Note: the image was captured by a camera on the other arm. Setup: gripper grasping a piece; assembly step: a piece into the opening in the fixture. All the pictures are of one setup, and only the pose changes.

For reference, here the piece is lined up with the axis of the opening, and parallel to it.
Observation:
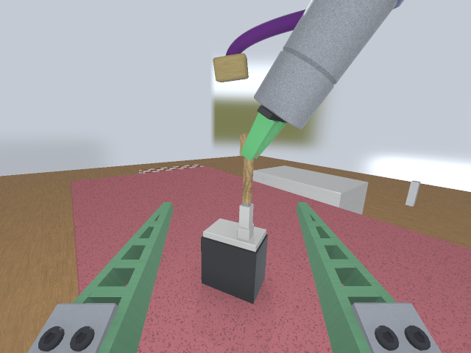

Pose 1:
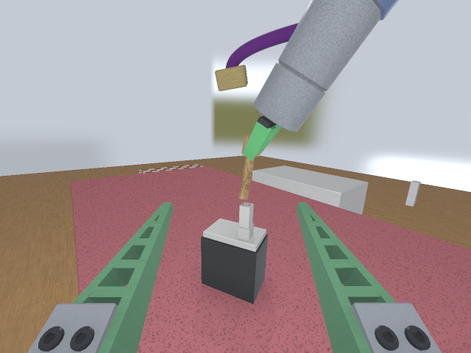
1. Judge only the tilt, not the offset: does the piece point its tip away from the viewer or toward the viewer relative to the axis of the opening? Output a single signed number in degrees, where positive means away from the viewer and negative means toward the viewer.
-18
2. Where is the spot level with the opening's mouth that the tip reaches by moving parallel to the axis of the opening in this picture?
[242, 202]
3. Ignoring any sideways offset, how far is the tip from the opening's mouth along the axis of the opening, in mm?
4.1 mm

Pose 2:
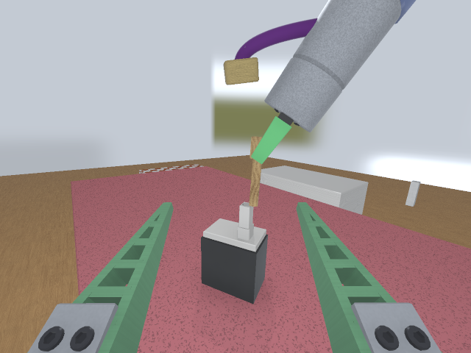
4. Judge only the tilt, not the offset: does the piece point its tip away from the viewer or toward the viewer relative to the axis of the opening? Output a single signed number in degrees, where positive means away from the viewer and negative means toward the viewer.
-5
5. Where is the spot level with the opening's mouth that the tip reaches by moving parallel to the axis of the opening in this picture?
[253, 205]
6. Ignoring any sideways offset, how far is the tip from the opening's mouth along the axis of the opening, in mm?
0.7 mm

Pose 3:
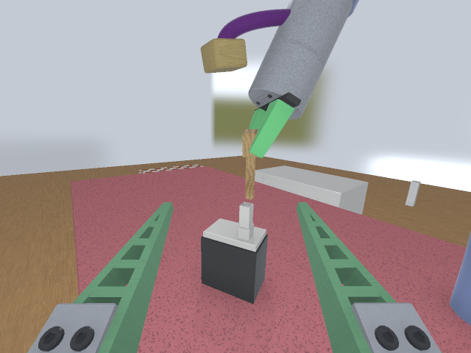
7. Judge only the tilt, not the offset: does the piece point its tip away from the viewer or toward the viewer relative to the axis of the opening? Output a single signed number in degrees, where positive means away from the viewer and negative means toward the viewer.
18
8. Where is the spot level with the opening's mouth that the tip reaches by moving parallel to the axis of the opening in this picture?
[249, 205]
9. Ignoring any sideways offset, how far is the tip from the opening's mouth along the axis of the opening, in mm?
11.6 mm

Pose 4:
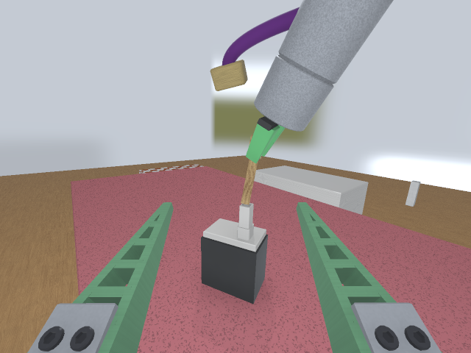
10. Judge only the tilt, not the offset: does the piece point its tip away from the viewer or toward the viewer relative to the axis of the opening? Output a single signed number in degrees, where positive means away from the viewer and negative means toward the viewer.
-13
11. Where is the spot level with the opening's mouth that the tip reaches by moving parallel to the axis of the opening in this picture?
[244, 205]
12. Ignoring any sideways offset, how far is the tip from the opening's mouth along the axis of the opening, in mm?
3.2 mm

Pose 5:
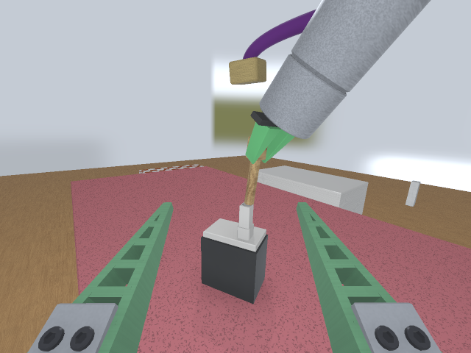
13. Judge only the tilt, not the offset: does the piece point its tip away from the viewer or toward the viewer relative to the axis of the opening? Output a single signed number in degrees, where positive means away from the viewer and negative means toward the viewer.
2
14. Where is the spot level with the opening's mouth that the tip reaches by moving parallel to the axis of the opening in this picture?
[248, 203]
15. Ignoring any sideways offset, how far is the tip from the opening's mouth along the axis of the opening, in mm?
0.8 mm

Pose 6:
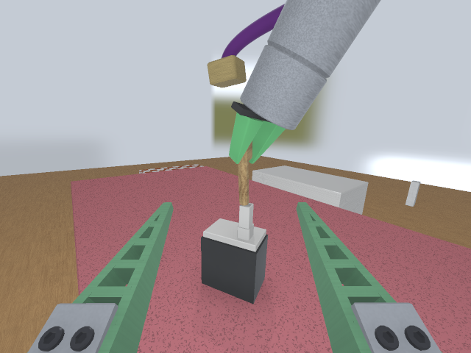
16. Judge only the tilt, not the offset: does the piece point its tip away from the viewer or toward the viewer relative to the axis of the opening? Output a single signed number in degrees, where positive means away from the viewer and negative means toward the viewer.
12
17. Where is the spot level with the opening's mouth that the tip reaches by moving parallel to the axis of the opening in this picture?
[244, 204]
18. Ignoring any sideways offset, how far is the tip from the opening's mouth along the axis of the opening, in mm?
2.2 mm

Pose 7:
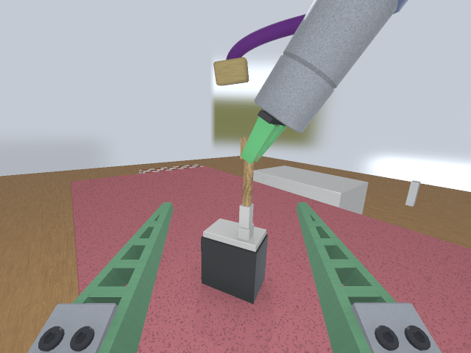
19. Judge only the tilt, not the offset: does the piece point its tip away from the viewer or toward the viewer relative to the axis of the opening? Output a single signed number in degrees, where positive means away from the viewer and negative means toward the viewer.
0
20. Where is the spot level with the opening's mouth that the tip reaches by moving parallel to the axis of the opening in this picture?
[246, 204]
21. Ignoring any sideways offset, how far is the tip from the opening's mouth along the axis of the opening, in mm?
0.2 mm
